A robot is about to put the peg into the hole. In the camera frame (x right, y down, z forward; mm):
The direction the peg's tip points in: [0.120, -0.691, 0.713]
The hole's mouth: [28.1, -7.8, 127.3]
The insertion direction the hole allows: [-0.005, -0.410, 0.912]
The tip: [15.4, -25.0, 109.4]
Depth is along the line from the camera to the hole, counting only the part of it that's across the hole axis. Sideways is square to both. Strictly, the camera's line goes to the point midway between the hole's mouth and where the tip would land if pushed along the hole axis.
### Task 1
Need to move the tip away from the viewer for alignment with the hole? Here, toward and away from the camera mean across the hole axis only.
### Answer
Yes
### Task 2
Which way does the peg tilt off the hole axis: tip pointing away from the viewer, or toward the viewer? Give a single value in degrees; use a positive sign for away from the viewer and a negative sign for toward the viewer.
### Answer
-12.8
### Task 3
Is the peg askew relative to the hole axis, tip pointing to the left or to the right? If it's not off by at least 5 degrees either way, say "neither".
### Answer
Right
